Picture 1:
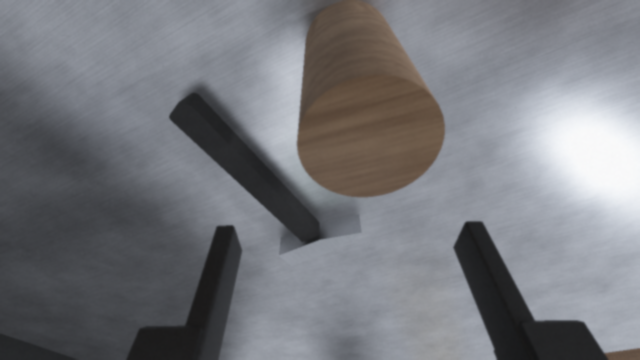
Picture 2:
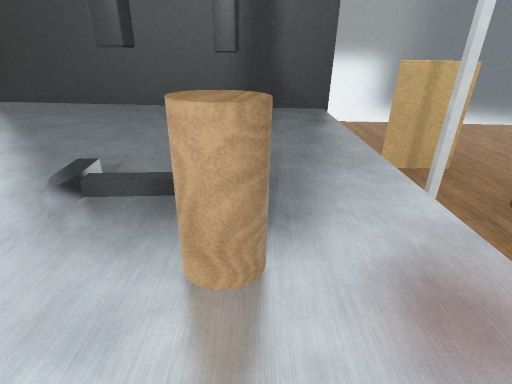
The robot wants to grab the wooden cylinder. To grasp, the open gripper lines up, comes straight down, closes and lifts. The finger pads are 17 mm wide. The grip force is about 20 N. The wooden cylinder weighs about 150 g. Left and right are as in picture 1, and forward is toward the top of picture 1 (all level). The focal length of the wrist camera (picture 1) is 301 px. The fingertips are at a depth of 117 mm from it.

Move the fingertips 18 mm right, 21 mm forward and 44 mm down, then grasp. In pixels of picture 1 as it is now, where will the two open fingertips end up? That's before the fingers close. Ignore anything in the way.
(289, 129) and (478, 126)

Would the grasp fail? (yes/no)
no

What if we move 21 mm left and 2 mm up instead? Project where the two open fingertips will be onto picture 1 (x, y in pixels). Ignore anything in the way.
(183, 242) and (404, 238)

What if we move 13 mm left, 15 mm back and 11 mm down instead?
(220, 238) and (409, 235)

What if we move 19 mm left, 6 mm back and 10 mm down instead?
(201, 227) and (400, 223)
